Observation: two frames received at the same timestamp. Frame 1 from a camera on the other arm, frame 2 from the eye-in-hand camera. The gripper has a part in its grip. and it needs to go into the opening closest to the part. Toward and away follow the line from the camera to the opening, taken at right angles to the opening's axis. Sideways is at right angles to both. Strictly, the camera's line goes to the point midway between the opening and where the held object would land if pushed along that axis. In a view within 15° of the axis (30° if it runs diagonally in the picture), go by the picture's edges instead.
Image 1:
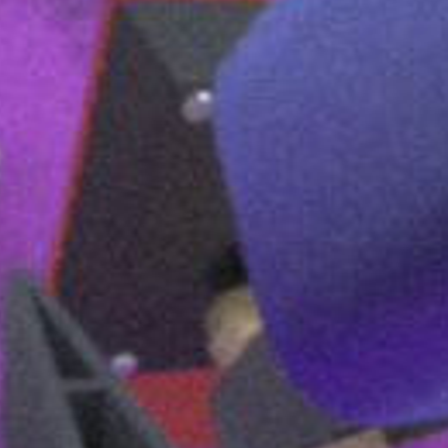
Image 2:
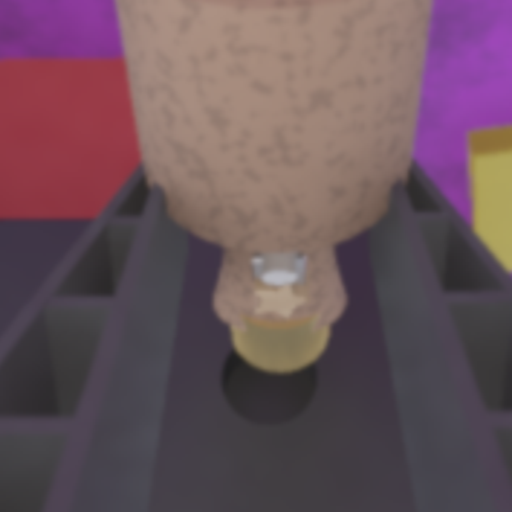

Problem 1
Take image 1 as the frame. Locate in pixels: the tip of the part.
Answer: (237, 308)

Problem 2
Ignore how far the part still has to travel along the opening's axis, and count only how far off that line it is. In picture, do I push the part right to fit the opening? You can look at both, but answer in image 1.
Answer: Yes

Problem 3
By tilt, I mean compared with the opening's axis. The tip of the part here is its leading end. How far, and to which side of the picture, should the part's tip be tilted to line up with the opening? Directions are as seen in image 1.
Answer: 5° to the left

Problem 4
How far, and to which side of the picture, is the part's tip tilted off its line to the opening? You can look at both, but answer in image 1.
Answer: 5° to the right

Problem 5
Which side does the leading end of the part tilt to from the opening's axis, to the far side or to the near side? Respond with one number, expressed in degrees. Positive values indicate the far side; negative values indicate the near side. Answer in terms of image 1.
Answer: -7

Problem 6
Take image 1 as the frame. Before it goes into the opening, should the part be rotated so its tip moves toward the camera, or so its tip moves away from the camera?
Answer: It should be rotated so its tip moves away from the camera.

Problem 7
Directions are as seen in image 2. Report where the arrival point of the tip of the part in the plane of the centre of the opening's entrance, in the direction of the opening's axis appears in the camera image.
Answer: (280, 351)

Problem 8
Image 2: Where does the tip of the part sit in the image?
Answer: (280, 331)

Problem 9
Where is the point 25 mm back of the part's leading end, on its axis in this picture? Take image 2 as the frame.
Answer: (278, 221)

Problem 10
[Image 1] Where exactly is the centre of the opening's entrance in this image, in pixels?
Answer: (237, 269)

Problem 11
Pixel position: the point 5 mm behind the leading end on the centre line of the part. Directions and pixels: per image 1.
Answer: (246, 327)

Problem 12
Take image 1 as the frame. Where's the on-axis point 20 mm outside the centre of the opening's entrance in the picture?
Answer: (276, 335)

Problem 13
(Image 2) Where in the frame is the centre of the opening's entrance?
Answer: (269, 377)

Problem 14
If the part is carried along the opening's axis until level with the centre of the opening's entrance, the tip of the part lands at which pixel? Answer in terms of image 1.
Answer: (224, 285)
